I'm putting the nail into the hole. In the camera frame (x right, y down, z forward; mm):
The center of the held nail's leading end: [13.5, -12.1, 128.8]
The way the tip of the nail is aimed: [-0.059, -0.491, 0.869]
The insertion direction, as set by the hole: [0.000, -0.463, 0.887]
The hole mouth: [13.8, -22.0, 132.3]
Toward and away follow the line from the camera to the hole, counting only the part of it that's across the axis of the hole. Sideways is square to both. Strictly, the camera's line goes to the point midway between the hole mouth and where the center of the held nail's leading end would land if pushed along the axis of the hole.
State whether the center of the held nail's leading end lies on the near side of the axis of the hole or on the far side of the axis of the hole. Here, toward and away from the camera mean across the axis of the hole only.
far side
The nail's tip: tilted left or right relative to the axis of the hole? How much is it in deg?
left, 2.7 deg
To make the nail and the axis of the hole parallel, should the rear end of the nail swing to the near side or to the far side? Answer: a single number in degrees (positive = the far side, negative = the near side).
-2.8
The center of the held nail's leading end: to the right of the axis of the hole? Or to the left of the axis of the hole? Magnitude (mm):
left, 2.4 mm
